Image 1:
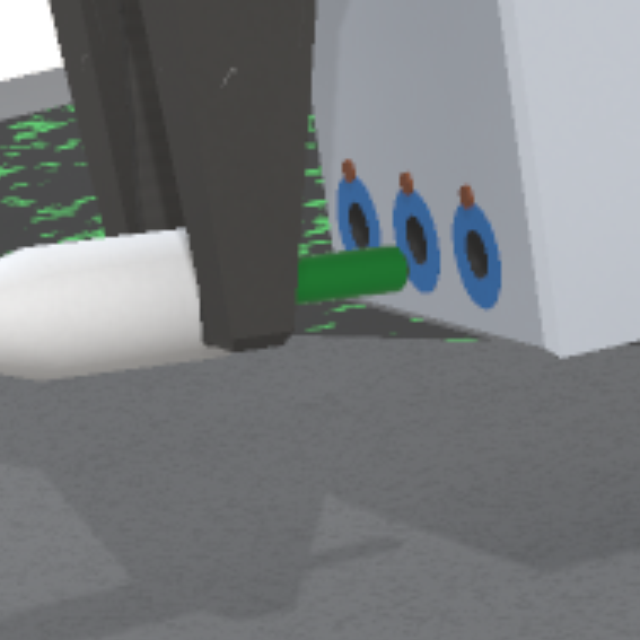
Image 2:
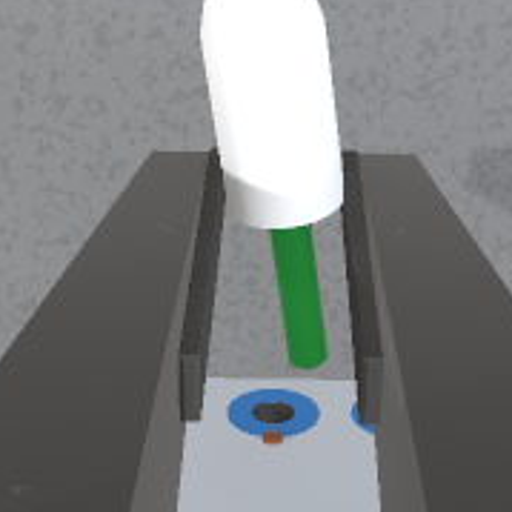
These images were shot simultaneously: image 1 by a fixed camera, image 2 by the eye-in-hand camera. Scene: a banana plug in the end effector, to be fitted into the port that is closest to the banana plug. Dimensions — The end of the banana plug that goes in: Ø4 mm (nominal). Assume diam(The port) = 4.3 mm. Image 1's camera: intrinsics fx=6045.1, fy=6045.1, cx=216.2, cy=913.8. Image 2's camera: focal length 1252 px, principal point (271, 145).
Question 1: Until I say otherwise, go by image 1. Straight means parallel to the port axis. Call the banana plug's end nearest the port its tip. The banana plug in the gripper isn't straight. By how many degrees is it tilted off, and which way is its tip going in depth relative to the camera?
9°, tip away from the camera
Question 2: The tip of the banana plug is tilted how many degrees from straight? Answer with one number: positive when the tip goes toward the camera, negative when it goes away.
-9°
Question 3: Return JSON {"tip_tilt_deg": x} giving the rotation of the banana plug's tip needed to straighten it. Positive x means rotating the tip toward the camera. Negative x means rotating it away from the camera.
{"tip_tilt_deg": 9}
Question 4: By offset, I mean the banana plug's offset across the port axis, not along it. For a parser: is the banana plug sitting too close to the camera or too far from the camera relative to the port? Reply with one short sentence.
It is too far from the camera.
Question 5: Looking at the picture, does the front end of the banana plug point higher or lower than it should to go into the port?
lower
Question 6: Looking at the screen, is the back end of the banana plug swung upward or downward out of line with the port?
upward
